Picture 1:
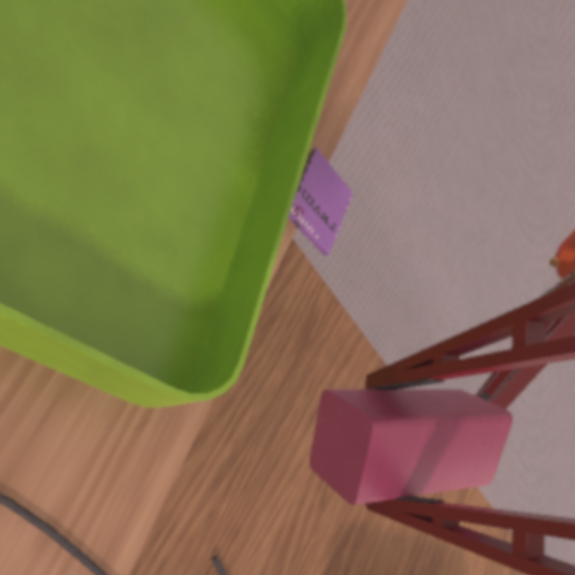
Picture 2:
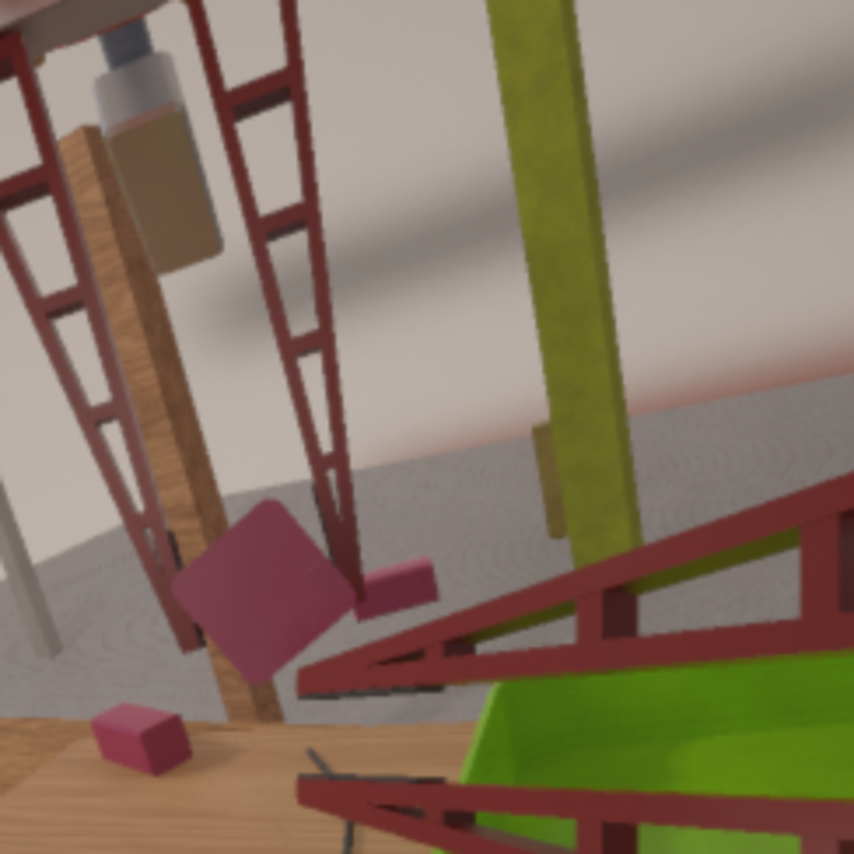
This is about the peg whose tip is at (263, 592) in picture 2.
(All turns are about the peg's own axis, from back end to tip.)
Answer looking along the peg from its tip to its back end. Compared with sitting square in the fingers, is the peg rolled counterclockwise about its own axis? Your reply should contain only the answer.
yes

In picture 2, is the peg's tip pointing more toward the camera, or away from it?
toward

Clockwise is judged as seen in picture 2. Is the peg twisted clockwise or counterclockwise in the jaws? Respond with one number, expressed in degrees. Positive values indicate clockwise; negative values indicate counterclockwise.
-24

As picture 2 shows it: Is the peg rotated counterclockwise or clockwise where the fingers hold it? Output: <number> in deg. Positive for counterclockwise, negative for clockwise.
24
